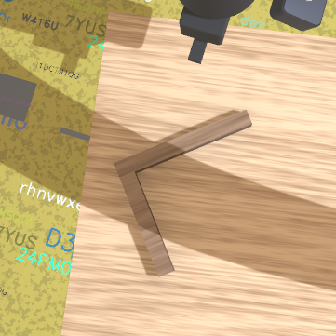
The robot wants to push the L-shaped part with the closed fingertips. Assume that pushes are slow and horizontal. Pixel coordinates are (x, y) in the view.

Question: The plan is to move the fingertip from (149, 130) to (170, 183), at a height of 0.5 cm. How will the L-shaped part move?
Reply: It slides along with almost no turn.
